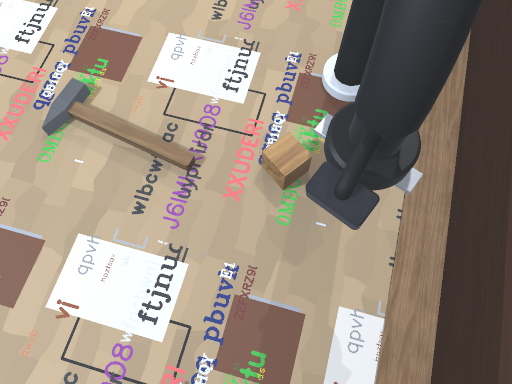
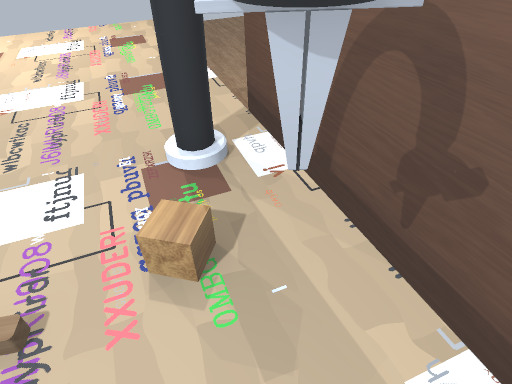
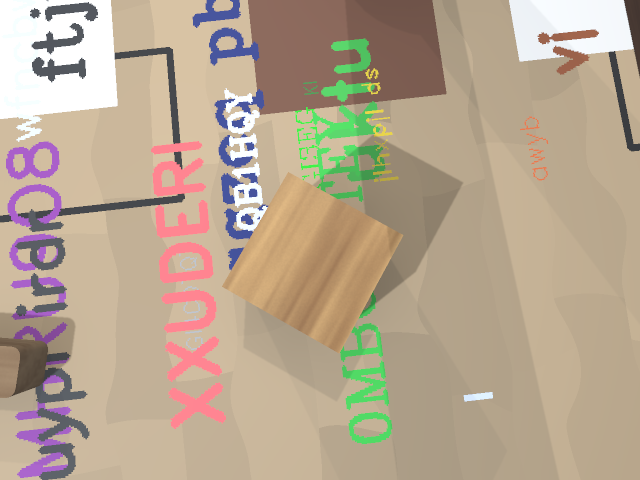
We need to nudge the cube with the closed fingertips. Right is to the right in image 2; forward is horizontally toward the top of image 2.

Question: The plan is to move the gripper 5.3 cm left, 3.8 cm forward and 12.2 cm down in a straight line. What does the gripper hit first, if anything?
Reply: Nothing
